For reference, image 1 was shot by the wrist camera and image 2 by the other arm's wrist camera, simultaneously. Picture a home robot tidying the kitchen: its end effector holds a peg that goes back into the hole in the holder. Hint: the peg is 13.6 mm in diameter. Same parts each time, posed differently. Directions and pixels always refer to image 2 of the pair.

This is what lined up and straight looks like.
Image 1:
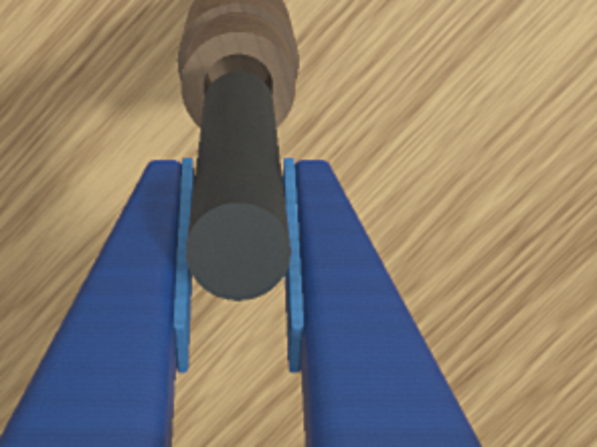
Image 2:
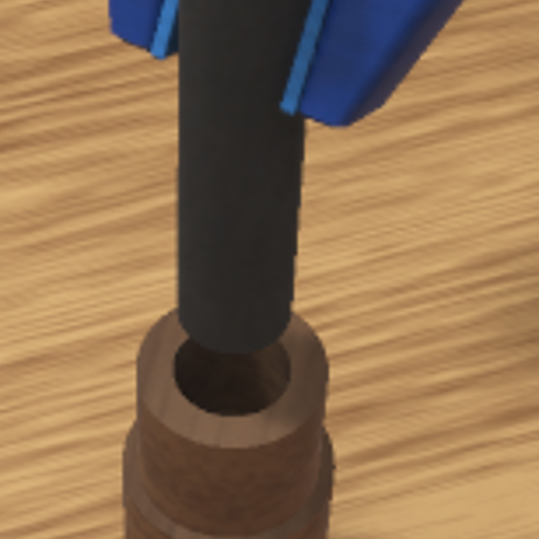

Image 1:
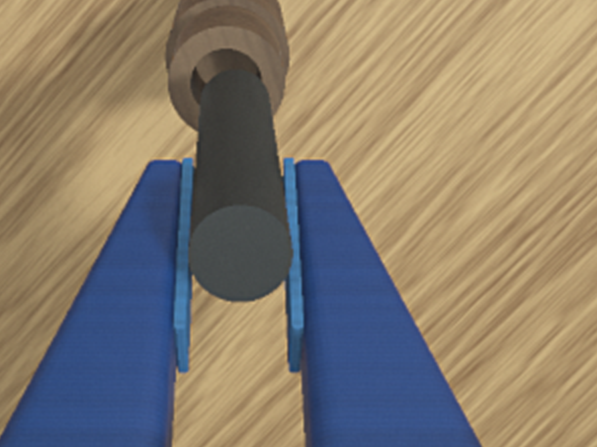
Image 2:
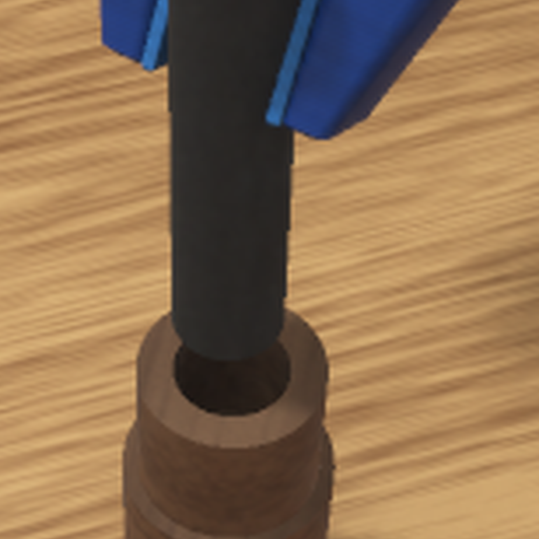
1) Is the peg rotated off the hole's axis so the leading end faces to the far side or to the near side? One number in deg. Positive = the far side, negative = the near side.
-1
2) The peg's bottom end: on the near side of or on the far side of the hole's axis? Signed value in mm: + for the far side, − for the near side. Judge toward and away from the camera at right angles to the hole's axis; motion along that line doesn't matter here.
2
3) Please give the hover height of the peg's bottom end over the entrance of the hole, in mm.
7

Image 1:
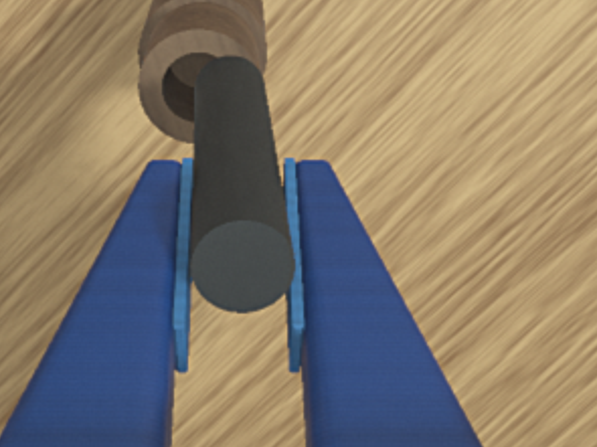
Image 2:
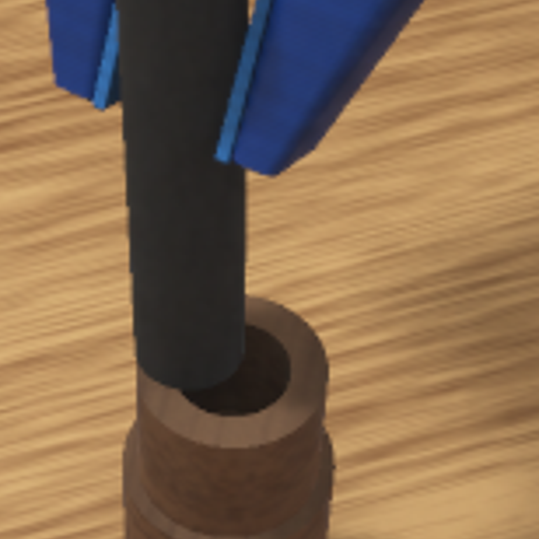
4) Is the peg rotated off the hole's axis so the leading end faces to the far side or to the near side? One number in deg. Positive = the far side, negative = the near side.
-2
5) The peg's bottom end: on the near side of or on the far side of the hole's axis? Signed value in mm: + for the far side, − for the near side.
3
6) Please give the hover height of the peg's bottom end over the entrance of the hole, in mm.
0

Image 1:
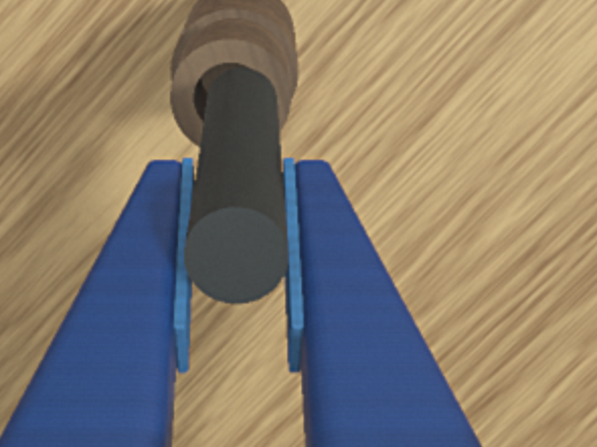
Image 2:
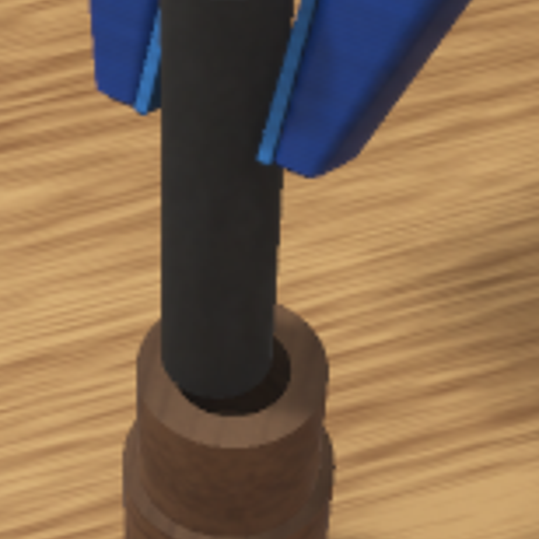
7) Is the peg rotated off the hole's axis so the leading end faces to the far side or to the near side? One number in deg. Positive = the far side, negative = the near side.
-2
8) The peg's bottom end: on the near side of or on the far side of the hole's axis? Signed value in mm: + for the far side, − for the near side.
1
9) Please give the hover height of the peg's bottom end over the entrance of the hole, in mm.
1

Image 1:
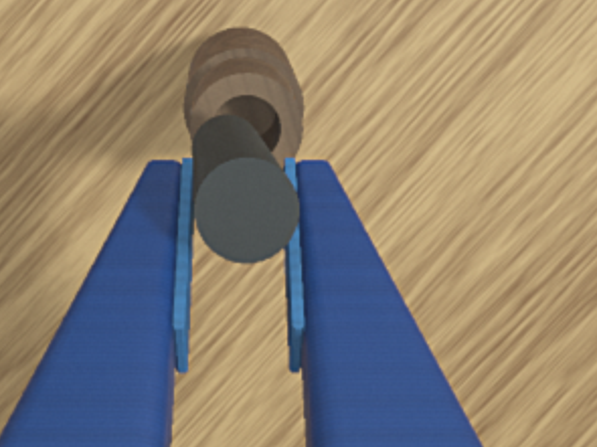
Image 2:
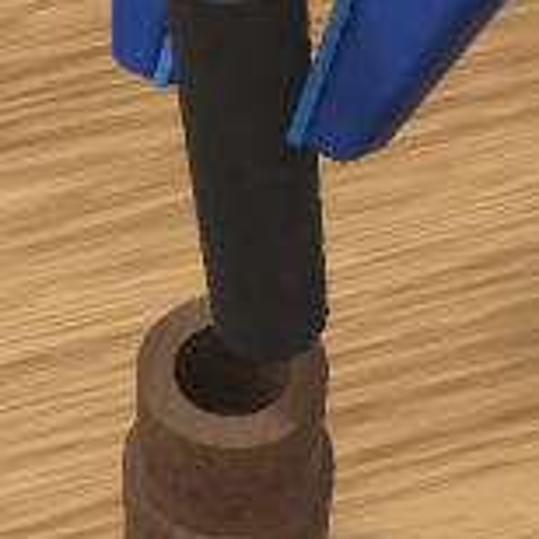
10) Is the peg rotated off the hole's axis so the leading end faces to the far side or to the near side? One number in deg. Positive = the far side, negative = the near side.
6
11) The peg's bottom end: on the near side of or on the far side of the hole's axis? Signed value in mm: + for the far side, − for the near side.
-1
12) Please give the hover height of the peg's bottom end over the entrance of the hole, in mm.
13

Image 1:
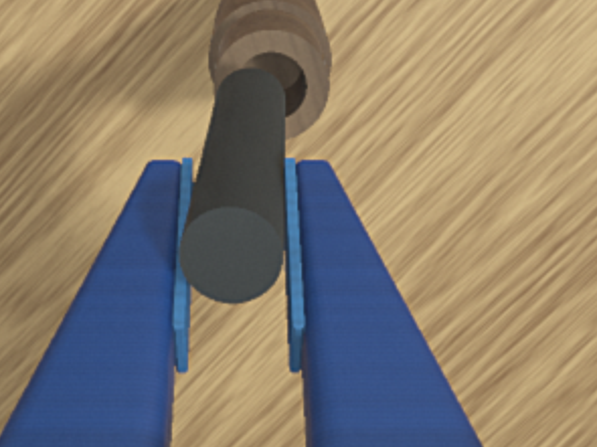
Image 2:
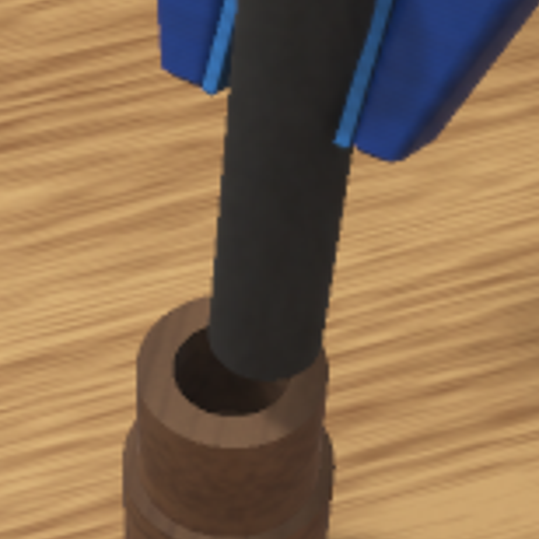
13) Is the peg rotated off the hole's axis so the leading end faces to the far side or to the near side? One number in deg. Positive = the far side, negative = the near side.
0
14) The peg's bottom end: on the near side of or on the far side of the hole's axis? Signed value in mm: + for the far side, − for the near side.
-2
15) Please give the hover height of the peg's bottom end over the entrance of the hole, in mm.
9
